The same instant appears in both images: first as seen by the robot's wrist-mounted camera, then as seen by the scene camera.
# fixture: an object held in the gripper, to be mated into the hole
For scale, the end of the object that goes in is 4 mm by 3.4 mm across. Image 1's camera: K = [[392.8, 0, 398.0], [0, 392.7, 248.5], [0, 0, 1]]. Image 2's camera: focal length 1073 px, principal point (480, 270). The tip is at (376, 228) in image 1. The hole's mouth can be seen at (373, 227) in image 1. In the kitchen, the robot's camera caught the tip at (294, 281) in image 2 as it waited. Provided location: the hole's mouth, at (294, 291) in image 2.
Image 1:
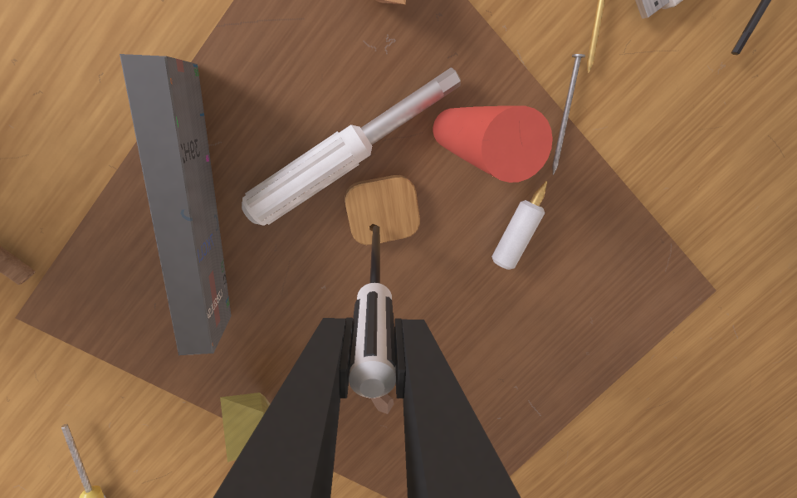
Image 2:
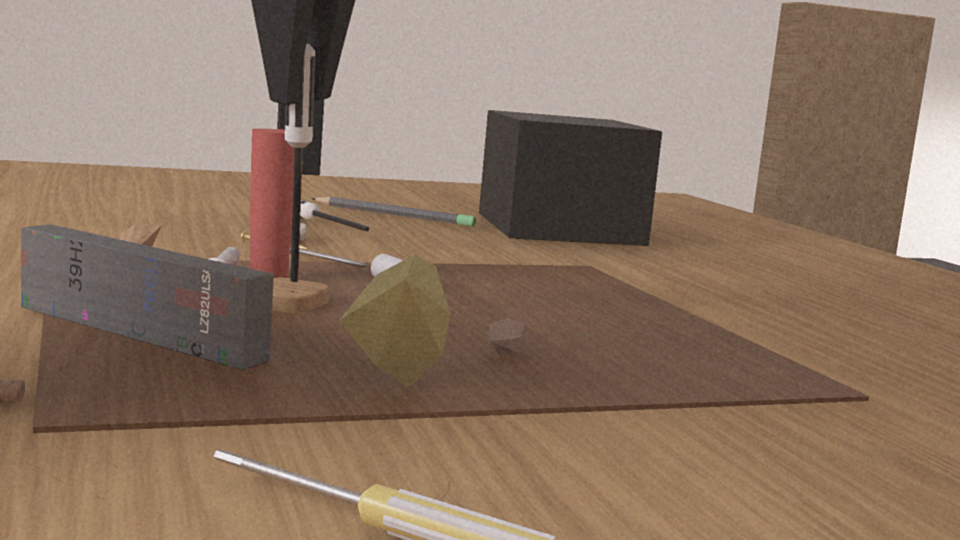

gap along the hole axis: 4.5 mm
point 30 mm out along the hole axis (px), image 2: (297, 229)
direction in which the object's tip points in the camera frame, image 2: [-0.08, 0.95, 0.31]

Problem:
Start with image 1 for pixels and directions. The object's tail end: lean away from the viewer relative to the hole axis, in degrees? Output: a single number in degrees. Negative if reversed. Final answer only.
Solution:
+1
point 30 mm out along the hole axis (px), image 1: (379, 247)

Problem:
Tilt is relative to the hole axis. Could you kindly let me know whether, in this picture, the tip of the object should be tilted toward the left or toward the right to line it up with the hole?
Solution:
The tip should be tilted toward the left.

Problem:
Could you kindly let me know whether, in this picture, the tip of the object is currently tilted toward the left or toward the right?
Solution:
The tip is tilted toward the right.
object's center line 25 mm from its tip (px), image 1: (375, 248)

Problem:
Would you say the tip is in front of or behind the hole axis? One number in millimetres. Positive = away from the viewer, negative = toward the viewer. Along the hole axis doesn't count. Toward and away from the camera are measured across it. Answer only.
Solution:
-0.7

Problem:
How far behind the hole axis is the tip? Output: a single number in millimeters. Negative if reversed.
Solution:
-0.7
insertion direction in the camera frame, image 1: [-0.15, -0.35, 0.92]
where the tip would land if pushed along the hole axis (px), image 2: (293, 290)
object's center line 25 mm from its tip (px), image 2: (295, 231)
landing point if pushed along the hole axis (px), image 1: (375, 225)

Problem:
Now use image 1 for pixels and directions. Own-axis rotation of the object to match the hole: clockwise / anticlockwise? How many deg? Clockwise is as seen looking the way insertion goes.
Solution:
Unclear from this view: probably between 8 degrees anticlockwise and 39 degrees anticlockwise. I'd look again from closer, or from another side.
